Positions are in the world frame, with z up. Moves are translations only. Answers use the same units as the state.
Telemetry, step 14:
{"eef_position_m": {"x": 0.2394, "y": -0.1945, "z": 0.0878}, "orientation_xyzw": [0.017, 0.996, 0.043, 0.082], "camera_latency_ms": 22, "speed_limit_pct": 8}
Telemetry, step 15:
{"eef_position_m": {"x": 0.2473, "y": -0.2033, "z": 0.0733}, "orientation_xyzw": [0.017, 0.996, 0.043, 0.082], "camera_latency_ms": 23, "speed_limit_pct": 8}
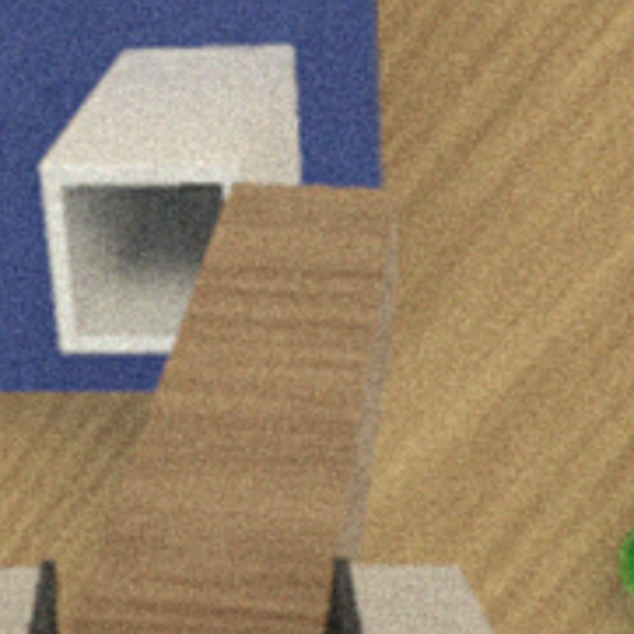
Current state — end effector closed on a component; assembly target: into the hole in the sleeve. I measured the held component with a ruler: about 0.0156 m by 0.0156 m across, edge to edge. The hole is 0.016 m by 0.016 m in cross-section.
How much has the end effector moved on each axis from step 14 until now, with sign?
{"x": 0.0079, "y": -0.0088, "z": -0.0145}
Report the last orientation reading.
[0.017, 0.996, 0.043, 0.082]
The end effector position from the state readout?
{"x": 0.2473, "y": -0.2033, "z": 0.0733}
